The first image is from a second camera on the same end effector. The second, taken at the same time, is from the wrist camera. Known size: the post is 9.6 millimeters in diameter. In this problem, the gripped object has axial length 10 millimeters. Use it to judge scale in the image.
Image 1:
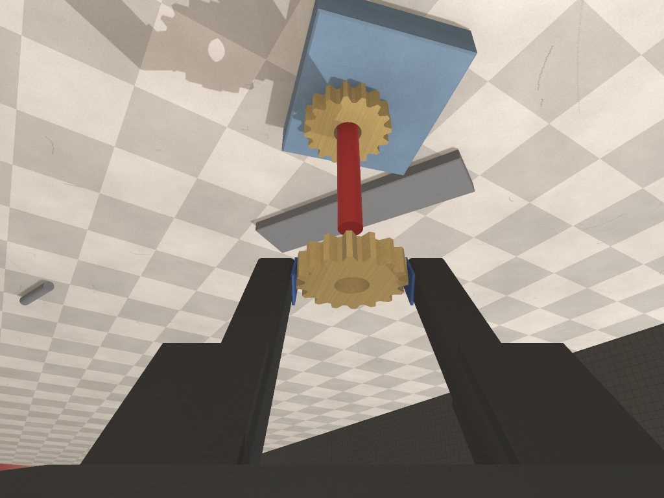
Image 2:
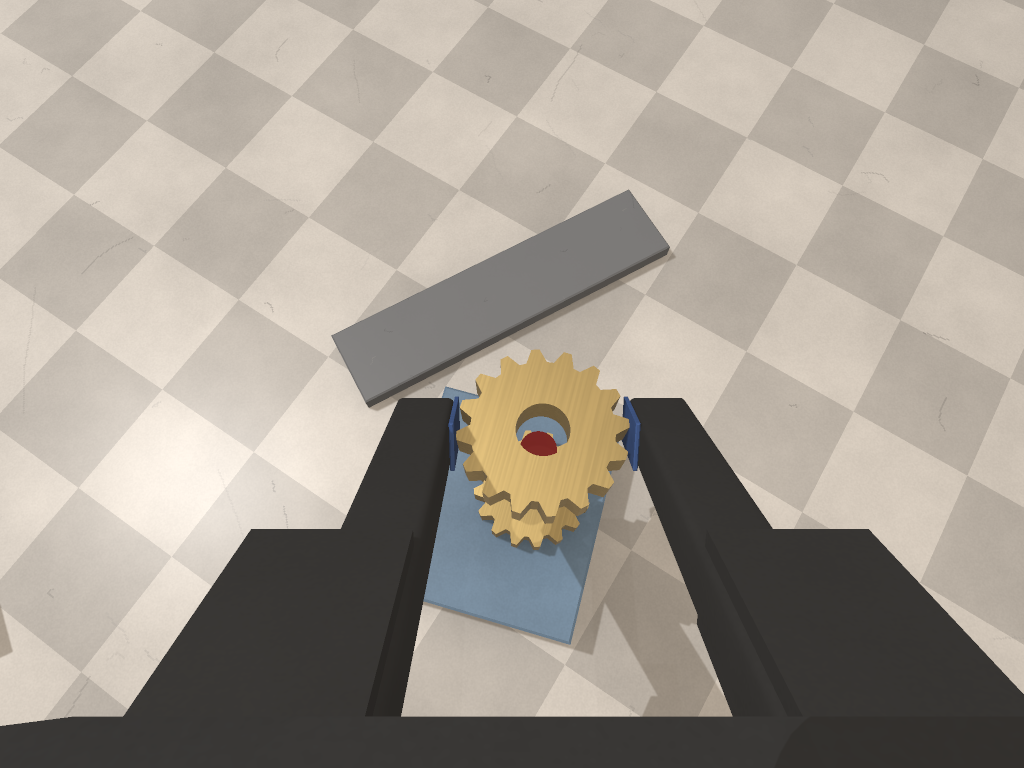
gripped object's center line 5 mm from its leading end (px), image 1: (351, 273)
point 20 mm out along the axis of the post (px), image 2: (541, 428)
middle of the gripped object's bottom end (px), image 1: (351, 261)
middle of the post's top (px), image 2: (538, 449)

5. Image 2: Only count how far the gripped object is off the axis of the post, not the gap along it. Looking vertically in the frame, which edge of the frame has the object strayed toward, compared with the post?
The bottom edge

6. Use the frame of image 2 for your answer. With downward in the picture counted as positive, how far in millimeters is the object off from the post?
+1.8 mm
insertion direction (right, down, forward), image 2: [0.00, 0.32, 0.95]
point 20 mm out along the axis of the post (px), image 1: (351, 275)
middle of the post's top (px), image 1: (350, 229)
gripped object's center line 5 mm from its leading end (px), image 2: (542, 435)
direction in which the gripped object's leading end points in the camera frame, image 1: [0.00, -0.85, 0.52]
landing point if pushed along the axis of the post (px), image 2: (538, 456)
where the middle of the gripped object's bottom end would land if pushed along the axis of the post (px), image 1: (350, 226)

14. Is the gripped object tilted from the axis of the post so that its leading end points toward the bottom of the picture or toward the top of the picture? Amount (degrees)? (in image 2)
1 degree down

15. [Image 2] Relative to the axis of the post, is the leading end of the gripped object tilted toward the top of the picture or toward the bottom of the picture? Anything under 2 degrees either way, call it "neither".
neither
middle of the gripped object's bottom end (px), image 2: (541, 441)
